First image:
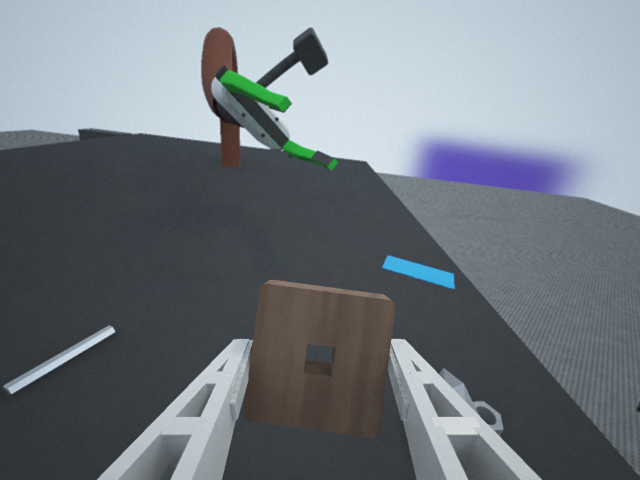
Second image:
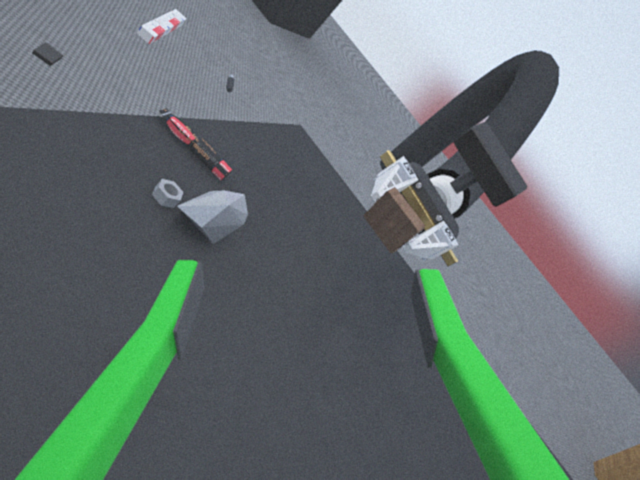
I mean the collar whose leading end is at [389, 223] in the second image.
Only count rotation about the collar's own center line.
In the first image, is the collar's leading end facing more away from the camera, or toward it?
away

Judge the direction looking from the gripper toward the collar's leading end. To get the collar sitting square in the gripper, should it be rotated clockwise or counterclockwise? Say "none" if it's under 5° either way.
counterclockwise

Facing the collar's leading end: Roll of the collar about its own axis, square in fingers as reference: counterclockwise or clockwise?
counterclockwise

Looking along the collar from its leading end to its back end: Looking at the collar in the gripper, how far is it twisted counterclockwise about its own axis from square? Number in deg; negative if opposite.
+8

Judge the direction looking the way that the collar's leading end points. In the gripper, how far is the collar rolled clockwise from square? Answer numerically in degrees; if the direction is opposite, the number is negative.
+8
